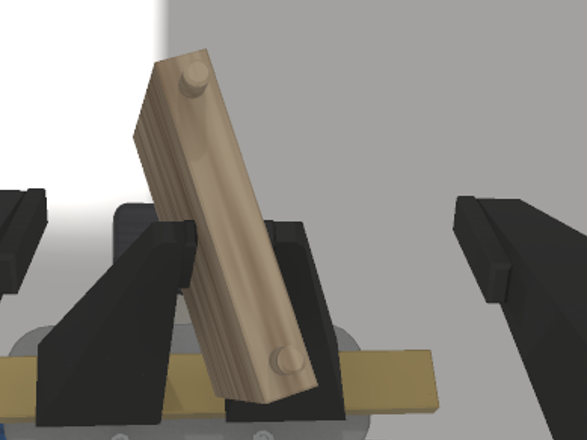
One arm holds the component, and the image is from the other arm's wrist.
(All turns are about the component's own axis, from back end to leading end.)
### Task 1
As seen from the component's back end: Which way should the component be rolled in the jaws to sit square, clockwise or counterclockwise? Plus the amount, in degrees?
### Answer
counterclockwise, 17°
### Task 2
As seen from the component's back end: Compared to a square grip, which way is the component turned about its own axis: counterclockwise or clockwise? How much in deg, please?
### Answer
clockwise, 17°
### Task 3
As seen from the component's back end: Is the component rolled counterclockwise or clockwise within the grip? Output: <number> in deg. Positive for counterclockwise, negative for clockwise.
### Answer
-17
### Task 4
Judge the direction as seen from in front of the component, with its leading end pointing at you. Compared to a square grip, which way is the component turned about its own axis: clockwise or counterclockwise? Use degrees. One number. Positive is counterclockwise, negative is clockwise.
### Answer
17
